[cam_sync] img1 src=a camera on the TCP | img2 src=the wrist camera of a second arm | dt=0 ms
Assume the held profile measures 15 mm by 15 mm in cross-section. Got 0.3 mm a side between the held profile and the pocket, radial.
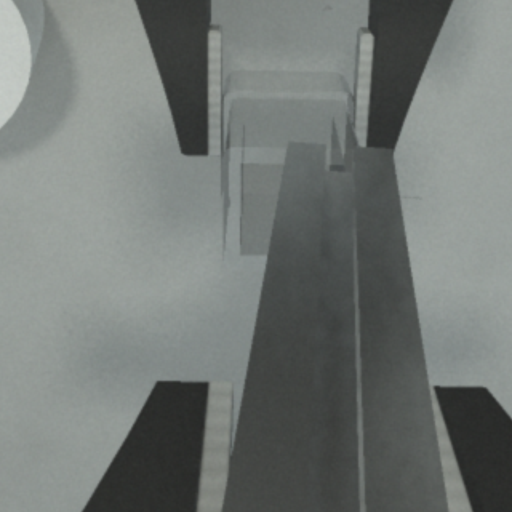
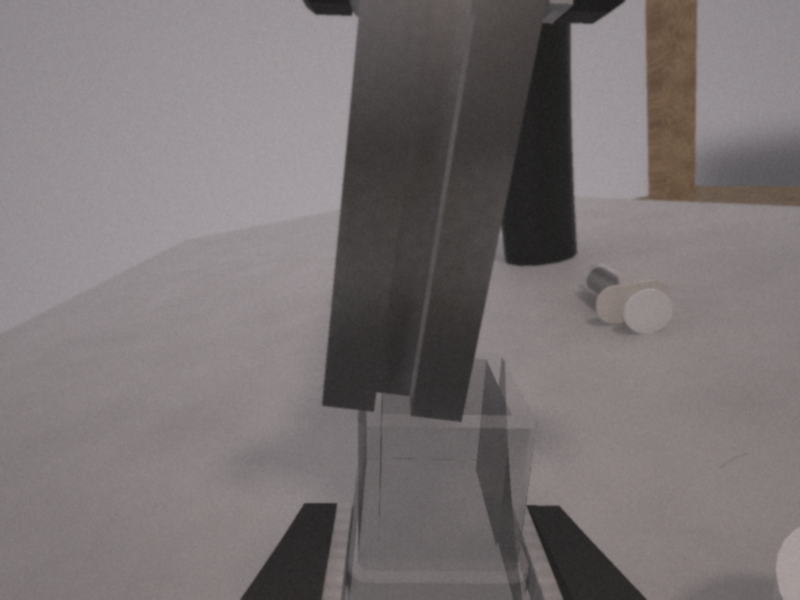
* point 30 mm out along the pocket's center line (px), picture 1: (302, 343)
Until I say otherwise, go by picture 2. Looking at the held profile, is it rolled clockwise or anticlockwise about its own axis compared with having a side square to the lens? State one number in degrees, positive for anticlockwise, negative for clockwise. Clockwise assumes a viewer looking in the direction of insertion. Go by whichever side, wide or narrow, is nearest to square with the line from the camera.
+3.4
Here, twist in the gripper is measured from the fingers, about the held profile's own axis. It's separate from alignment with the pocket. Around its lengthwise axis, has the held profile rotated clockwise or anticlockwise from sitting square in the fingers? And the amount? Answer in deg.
0.0 degrees
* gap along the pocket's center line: 0.0027 m
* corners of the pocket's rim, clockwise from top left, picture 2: (383, 357), (486, 358), (512, 415), (380, 413)
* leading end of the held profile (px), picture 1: (336, 192)
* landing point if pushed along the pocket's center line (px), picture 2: (392, 400)
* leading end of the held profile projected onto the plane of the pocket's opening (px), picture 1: (335, 183)
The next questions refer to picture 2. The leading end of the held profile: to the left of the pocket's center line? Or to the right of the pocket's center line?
left
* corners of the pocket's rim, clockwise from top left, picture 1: (241, 163), (345, 165), (339, 256), (239, 254)
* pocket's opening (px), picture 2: (440, 382)
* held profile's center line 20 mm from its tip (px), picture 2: (416, 217)
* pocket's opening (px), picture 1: (291, 210)
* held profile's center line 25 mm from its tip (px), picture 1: (334, 296)
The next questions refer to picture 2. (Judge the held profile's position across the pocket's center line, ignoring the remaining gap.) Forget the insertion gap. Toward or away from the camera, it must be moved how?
Away from the camera
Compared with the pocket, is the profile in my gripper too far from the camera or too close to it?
It's too close to the camera.
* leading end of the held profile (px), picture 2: (392, 380)
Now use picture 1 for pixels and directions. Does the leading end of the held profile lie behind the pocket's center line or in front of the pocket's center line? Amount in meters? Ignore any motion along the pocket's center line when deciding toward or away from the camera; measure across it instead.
0.0036 m in front
